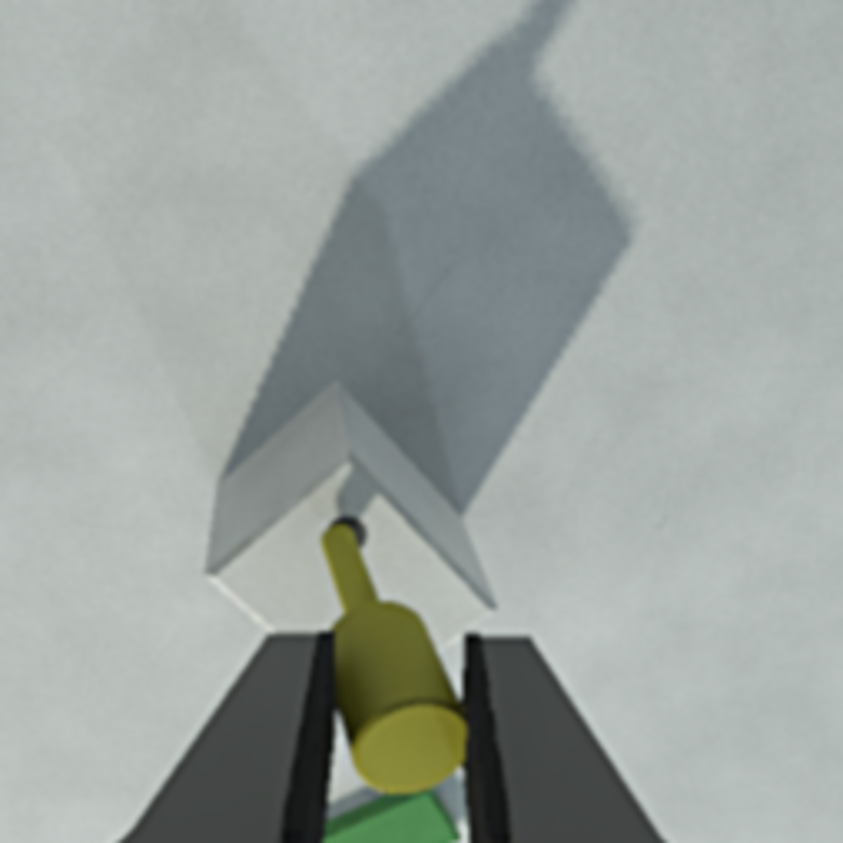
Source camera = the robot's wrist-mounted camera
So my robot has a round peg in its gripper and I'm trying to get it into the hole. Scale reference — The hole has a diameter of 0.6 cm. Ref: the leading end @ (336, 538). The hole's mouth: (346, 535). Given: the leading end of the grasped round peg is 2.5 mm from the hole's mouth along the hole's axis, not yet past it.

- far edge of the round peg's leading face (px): (338, 554)
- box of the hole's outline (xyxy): [325, 515, 367, 554]
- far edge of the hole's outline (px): (349, 554)
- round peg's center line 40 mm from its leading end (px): (403, 722)
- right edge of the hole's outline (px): (367, 532)
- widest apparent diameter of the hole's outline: 42 px
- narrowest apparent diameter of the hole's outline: 38 px
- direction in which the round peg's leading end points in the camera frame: [-0.22, -0.55, 0.81]
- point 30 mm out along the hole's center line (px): (363, 647)
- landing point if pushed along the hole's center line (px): (335, 531)
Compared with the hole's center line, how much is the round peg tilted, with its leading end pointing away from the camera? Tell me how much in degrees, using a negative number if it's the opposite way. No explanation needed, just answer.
-4.3
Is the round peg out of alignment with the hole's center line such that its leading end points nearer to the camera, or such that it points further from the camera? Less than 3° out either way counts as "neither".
nearer
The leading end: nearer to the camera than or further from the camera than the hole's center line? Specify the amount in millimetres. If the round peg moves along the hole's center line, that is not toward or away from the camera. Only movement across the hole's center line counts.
nearer, 1 mm
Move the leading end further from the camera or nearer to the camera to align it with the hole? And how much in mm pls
further, 1 mm
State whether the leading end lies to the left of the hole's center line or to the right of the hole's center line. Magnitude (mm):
left, 1 mm
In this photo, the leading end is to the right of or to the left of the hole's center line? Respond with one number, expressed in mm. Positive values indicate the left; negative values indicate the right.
1
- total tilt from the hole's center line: 7.8°
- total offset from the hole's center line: 2 mm
